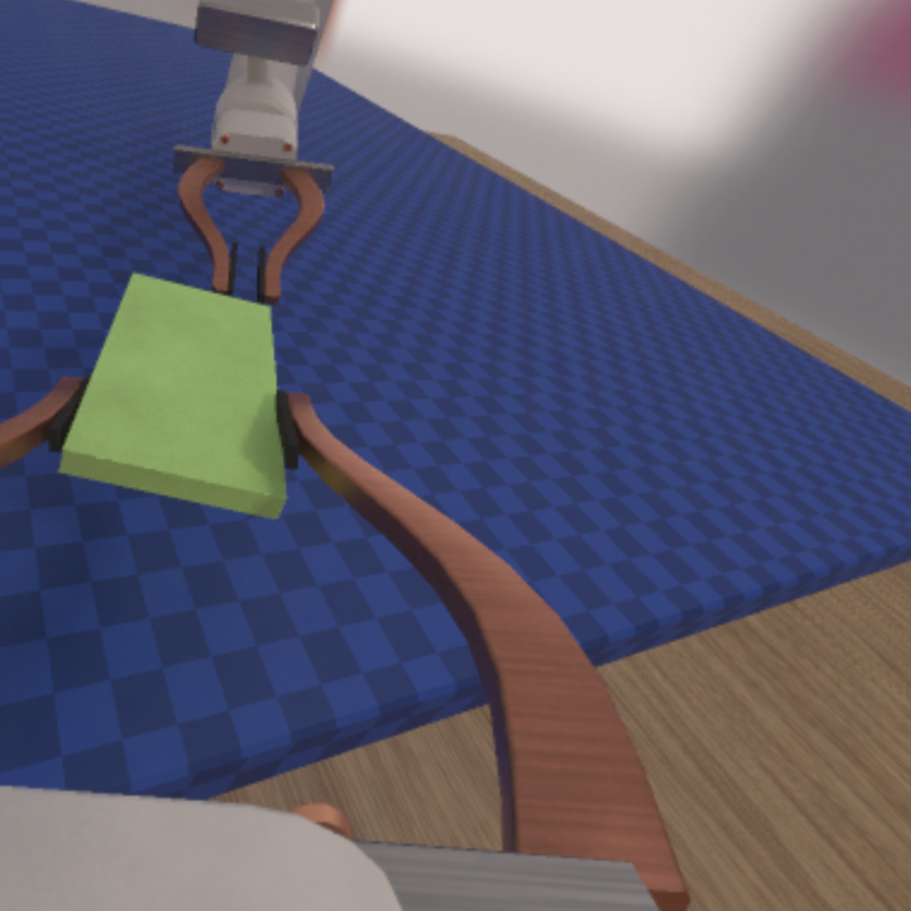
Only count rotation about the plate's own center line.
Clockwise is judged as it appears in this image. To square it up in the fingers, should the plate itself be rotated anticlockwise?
yes
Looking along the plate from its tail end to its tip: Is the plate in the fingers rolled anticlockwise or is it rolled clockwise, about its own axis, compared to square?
clockwise
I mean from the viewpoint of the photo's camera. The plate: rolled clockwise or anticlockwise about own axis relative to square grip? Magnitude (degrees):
11.1° clockwise
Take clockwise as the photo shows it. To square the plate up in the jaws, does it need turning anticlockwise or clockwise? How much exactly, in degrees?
11.1° anticlockwise
